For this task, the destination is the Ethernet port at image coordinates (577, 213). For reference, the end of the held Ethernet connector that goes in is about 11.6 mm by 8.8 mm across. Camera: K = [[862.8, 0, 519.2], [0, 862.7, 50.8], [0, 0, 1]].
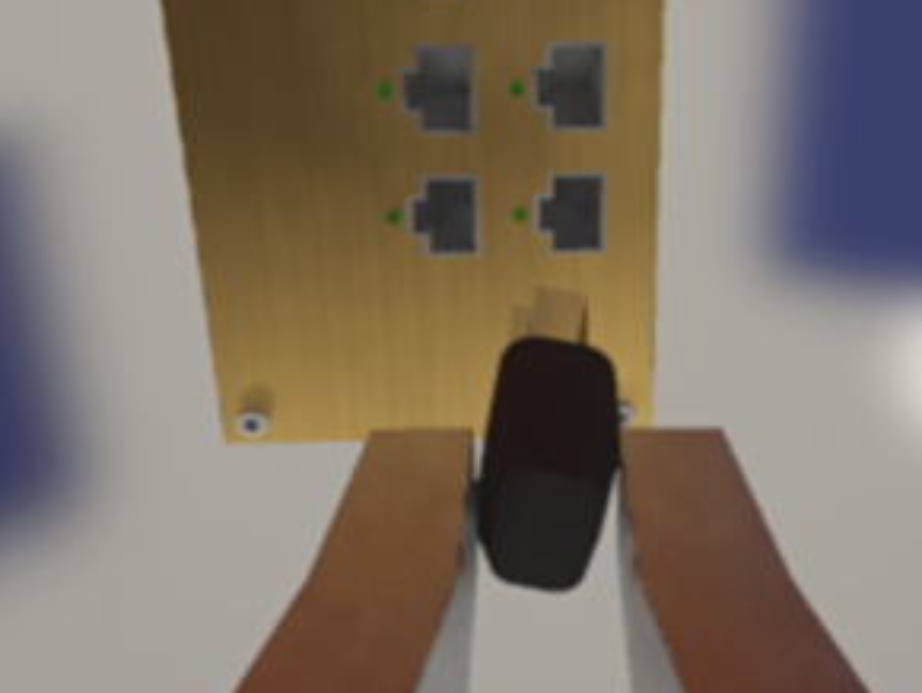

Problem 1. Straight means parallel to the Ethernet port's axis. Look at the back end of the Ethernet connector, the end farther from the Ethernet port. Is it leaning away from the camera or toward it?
Toward it
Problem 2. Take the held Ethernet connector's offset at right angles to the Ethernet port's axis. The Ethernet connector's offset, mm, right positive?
-5 mm
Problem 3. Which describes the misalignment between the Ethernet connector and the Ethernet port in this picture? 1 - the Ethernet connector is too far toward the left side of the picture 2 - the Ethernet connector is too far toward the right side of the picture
1
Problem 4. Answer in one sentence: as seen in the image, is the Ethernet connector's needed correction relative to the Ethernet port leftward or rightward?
Its needed correction is rightward.
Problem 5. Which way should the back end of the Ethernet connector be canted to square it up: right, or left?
It should be canted right.
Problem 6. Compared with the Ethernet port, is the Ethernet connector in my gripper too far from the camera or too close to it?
It's too far from the camera.
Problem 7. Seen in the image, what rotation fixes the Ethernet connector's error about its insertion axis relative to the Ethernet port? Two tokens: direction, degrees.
anticlockwise 11
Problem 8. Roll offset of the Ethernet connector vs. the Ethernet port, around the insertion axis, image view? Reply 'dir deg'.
cw 11
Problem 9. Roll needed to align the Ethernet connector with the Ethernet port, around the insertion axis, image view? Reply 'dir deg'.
ccw 11
